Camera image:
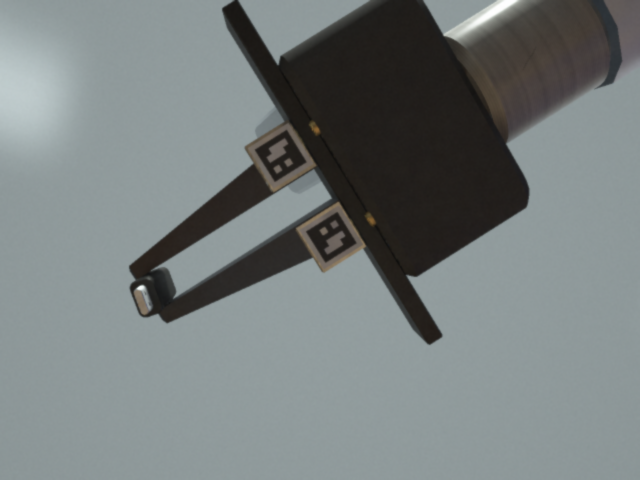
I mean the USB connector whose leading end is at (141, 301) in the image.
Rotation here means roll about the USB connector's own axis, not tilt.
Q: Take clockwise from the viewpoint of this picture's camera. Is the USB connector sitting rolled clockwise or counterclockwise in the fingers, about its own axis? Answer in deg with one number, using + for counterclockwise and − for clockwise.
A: -13
